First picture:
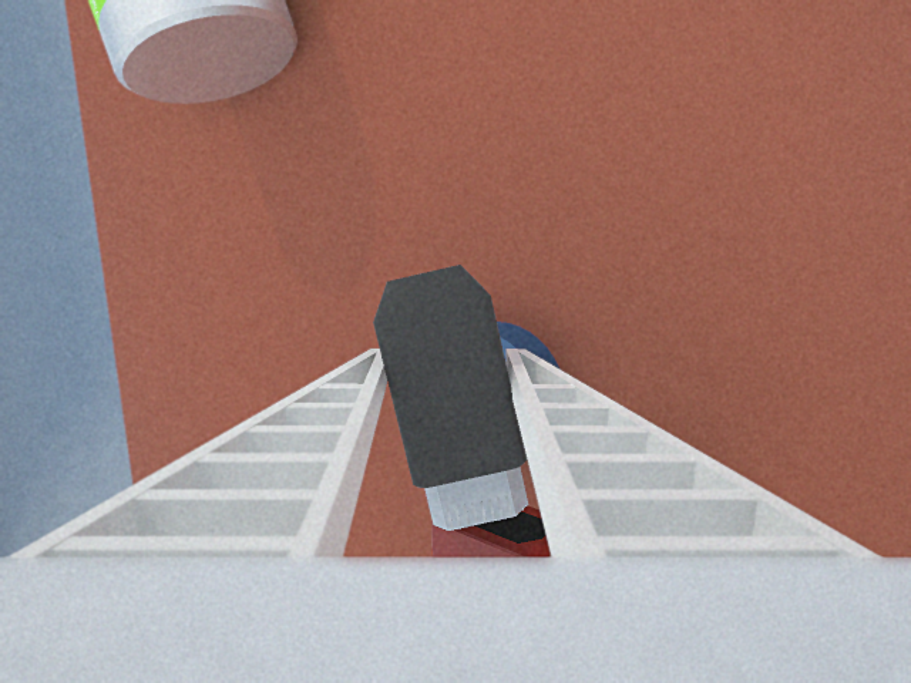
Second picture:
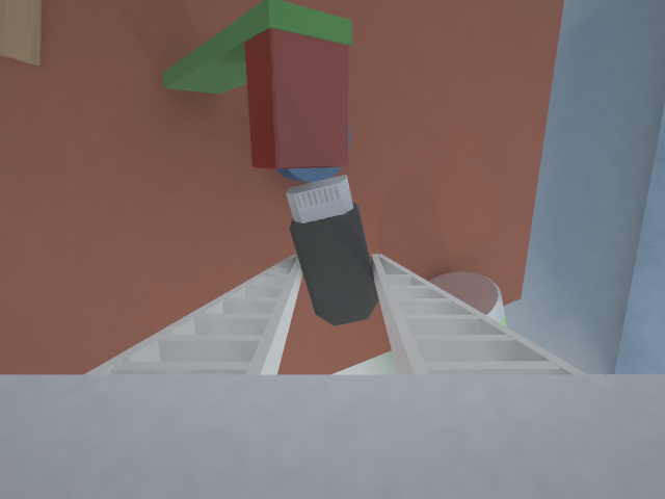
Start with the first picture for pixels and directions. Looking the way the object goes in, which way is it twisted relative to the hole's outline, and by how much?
Counterclockwise, 37.7°
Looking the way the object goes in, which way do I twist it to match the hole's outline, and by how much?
Clockwise, 37.7°
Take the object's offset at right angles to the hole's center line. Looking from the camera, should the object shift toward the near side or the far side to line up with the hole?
Far side
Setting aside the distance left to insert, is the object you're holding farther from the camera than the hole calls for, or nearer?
Nearer
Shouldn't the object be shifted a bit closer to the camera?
No
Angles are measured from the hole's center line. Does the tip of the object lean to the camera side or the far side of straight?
It leans to the camera side, by 8.5°.
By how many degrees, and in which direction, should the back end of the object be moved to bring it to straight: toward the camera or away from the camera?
8.5°, toward the camera
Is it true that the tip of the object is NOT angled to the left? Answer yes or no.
yes
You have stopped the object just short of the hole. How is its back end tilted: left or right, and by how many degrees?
Left, 13.2°
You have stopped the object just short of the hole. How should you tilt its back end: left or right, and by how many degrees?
Right, 13.2°
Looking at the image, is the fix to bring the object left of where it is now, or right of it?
The fix is to bring it right.
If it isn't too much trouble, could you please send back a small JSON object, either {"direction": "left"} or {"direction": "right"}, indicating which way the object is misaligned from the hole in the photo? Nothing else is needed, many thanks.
{"direction": "left"}
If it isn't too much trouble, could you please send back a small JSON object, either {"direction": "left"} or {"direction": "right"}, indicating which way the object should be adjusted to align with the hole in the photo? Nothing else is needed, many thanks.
{"direction": "right"}
